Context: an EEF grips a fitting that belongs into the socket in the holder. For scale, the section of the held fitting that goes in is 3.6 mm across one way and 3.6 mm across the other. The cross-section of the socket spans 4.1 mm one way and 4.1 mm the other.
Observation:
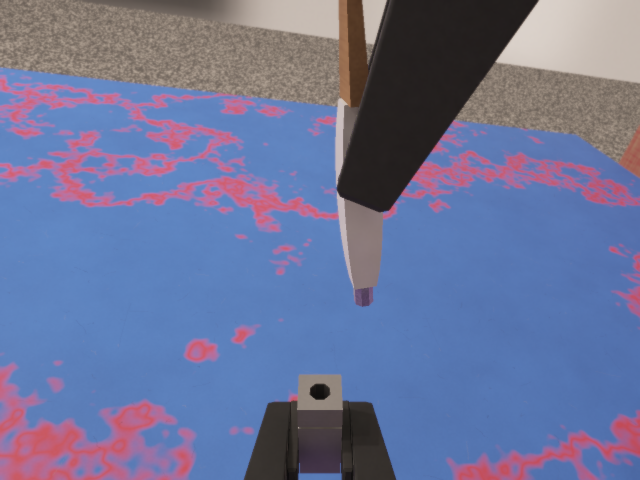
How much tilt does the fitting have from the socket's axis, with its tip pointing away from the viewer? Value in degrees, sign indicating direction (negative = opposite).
-4.0
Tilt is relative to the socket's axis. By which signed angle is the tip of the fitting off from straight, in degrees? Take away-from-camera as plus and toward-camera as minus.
-4.0°
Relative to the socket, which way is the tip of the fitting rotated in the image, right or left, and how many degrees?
Right, 4.8 degrees
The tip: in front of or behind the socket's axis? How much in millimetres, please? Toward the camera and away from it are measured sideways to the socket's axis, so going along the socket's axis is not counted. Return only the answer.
3.8 mm behind
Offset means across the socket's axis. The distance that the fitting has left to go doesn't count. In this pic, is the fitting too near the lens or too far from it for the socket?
Too far
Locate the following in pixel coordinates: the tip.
[363, 301]
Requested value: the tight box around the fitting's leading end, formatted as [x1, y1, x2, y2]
[354, 295, 373, 306]
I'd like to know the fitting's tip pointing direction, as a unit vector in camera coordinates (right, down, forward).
[0.08, 0.87, 0.48]
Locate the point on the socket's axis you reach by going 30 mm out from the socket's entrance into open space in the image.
[319, 283]
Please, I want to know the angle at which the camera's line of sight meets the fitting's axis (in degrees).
53.9
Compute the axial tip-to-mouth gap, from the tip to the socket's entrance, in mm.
22.8
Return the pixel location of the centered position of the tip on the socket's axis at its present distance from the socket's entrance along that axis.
[319, 312]
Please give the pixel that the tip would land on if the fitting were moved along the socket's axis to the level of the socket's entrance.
[358, 379]
